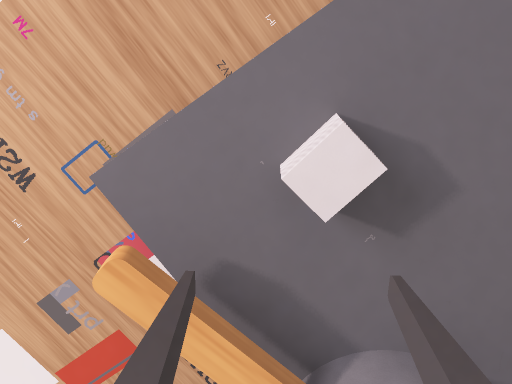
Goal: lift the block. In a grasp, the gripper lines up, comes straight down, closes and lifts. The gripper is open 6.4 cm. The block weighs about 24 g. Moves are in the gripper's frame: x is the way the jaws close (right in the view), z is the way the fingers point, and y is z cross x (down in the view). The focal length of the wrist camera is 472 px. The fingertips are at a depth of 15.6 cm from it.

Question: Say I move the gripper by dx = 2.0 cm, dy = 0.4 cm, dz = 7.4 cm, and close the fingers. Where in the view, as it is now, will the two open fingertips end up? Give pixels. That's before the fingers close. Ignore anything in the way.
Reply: (258, 211) and (391, 214)

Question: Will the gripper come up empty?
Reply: Yes

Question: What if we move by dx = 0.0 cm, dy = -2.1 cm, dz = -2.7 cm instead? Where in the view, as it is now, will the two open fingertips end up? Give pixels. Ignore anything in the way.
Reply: (178, 263) and (422, 268)

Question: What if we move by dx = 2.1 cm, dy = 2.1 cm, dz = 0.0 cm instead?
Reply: (256, 334) and (442, 339)

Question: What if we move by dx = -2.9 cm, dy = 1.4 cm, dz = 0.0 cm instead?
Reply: (110, 313) and (297, 318)

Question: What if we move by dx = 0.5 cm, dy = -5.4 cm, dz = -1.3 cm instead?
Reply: (200, 128) and (440, 132)
